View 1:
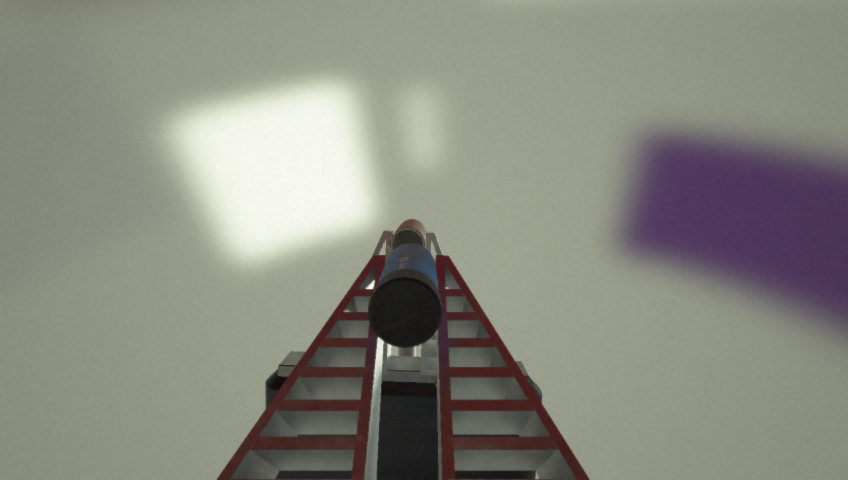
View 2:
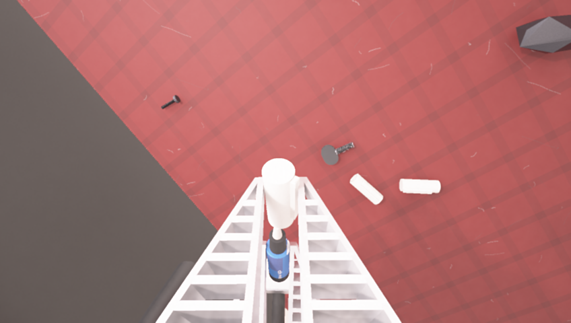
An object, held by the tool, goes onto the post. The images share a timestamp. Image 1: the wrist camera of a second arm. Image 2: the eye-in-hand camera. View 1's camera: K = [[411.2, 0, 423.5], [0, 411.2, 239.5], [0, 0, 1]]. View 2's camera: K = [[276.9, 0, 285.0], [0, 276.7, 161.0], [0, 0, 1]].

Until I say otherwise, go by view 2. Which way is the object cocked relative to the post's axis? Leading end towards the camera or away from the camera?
away
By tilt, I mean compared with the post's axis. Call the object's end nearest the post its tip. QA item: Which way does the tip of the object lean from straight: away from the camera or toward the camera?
The tip leans 2.2° away from the camera.
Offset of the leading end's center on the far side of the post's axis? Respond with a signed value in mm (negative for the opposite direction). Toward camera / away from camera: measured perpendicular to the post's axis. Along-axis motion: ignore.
0.6
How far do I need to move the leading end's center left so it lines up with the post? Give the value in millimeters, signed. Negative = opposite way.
2.5
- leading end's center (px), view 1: (407, 245)
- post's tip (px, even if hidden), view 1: (412, 251)
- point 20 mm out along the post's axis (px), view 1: (414, 242)
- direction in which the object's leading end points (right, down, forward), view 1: [-0.02, 0.13, -0.99]
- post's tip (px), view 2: (277, 226)
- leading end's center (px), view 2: (281, 217)
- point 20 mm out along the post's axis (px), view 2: (276, 207)
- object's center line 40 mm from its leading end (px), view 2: (278, 171)
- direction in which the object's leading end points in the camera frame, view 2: [0.02, 0.65, 0.76]
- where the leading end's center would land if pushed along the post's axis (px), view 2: (281, 225)
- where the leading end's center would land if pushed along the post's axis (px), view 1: (406, 249)
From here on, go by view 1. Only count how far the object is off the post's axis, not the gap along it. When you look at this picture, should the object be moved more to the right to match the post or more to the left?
right
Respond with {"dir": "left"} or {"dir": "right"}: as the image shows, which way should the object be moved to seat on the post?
{"dir": "right"}
